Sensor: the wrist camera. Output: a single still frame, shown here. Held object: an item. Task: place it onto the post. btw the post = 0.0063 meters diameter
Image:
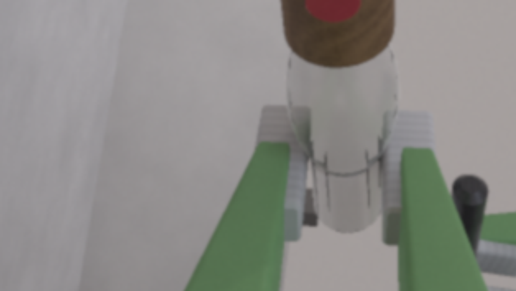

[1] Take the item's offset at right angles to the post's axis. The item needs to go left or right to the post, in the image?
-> Right

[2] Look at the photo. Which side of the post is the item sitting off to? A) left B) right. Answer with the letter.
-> A

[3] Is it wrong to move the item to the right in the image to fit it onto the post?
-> No

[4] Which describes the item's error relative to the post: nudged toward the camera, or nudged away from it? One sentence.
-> It's nudged toward the camera.

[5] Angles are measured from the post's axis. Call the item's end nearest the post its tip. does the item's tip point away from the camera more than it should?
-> yes

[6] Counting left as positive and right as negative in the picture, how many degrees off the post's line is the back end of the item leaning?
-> 3.5°

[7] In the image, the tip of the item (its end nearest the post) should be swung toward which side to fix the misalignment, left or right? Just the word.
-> left

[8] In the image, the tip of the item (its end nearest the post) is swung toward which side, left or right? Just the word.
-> right
